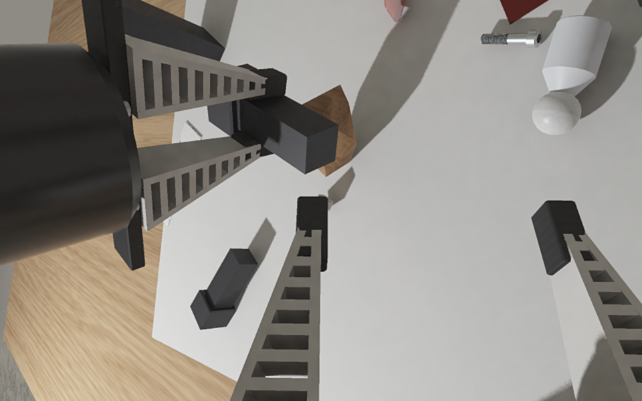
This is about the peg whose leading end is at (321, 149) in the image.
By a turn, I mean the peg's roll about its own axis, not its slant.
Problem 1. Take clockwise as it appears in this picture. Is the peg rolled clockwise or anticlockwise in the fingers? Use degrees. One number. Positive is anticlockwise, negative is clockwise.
7.5
